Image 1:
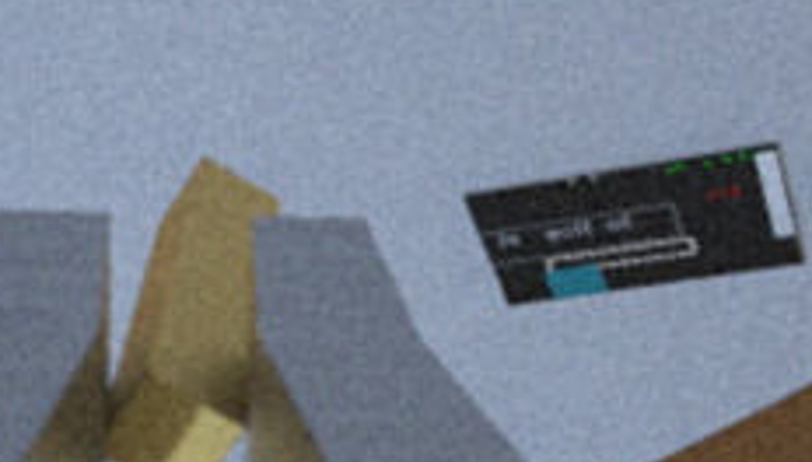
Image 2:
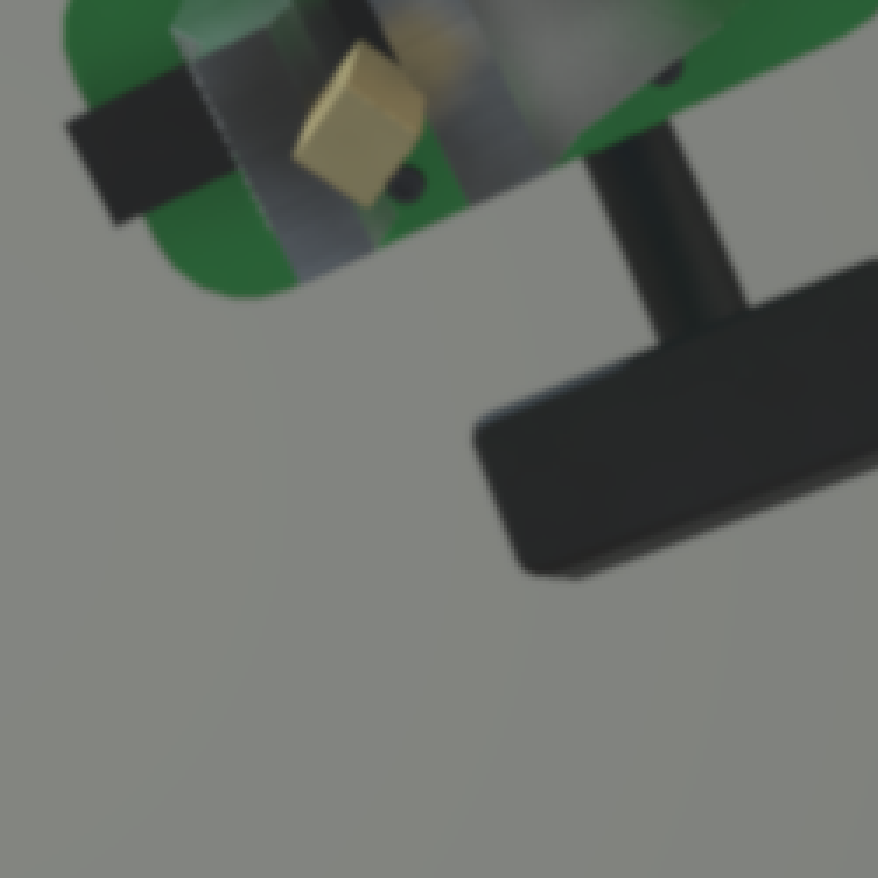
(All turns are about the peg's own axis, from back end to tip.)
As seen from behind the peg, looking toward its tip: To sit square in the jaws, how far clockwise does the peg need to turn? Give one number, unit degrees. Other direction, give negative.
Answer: -29
